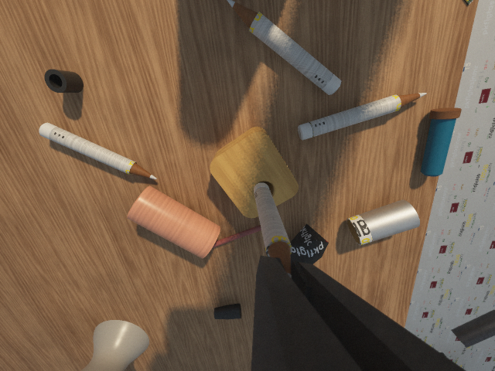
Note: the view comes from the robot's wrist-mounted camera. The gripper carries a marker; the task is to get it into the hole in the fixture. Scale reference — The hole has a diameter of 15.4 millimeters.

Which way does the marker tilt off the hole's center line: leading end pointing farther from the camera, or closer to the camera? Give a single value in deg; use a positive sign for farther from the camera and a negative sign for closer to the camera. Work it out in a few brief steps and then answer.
Leading end at (261, 189)
50 mm back along its center line: (271, 223)
If it were straight, that would be at (266, 225)
The difference has a component of 1.1 px closer to the camera
At about 1.5 px/mm, that's 1.1 / 1.5 = 0.7 mm
Its rear end leans asin(0.7 / 50) = 1° that way, so its leading end points farther from the camera
So: 1

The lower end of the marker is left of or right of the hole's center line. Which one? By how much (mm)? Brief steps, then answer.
Leading end at (261, 189), hole at (264, 190)
Gap along the axis ≈ 2.8 mm
Pushed straight in, it lands at (260, 188)
Its miss has a component of 2.9 px left
Scale that way ≈ 1.27 px/mm
Offset = 2.9 / 1.27 = 2.3 mm
So: Left, 2.3 mm

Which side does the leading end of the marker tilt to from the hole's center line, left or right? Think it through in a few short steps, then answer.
Leading end at (261, 189)
50 mm back along its center line: (271, 223)
If it were straight, that would be at (266, 225)
The difference has a component of 4.4 px right
At about 1.78 px/mm, that's 4.4 / 1.78 = 2.5 mm
Its rear end leans asin(2.5 / 50) = 3° that way, so its leading end points left
So: Left

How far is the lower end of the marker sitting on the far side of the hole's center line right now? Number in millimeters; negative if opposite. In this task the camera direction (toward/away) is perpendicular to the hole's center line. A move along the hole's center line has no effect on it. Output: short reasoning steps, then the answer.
Leading end at (261, 189), hole at (264, 190)
Gap along the axis ≈ 2.8 mm
Pushed straight in, it lands at (260, 188)
Its miss has a component of 3.2 px closer to the camera
Scale that way ≈ 1.15 px/mm
Offset = 3.2 / 1.15 = 2.8 mm
So: -2.8

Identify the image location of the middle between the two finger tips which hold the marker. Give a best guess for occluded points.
(283, 267)

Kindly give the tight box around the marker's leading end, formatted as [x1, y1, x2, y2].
[254, 183, 267, 195]

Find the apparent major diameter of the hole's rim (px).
19 px

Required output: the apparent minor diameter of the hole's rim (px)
18 px

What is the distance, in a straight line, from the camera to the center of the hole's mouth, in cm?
17.4 cm

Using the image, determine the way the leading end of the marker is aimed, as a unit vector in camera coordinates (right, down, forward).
[-0.03, -0.37, 0.93]

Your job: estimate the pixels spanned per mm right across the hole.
1.3
